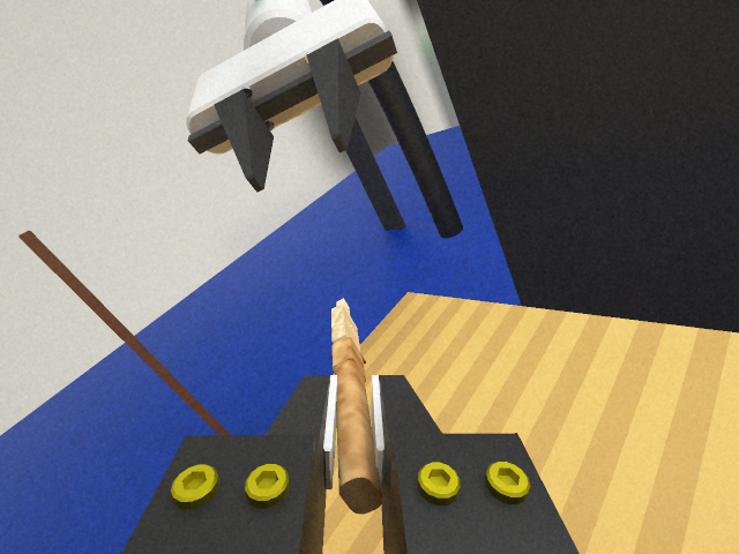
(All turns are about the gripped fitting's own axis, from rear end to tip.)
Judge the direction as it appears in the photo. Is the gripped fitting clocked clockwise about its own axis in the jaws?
No

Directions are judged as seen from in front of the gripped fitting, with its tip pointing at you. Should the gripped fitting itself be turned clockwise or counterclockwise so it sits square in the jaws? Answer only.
Counterclockwise

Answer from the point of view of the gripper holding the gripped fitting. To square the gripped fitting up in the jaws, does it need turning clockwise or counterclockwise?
Clockwise
